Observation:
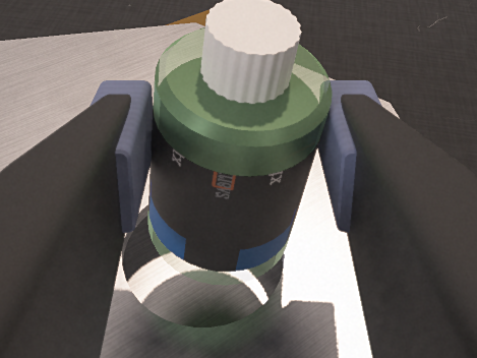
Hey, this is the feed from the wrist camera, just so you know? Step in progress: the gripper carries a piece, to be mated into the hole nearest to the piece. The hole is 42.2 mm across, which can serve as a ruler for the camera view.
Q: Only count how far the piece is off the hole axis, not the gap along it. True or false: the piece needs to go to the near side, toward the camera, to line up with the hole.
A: True
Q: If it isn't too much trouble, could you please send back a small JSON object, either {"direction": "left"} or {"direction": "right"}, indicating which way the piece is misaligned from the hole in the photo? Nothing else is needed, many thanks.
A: {"direction": "right"}
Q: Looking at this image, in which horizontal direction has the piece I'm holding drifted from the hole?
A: To the right.
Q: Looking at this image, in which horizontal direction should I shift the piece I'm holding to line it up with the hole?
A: To the left.
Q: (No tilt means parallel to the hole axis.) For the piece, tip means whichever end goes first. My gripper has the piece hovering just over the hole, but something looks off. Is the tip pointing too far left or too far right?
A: Too far left.
